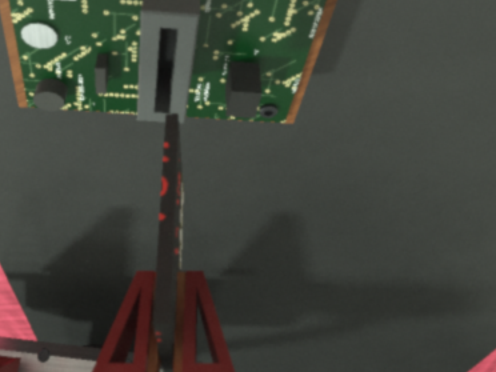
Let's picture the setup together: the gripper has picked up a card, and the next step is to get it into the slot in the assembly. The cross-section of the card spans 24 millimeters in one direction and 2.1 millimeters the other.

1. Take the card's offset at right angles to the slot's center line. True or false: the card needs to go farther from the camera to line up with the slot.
False

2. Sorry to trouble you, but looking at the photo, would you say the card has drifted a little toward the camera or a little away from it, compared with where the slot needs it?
away

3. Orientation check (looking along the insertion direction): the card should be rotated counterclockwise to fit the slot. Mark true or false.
False

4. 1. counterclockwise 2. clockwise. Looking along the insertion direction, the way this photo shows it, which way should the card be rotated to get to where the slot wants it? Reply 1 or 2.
2

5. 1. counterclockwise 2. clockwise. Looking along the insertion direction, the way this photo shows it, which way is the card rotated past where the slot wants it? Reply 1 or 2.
1

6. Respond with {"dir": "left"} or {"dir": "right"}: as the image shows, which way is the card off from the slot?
{"dir": "right"}
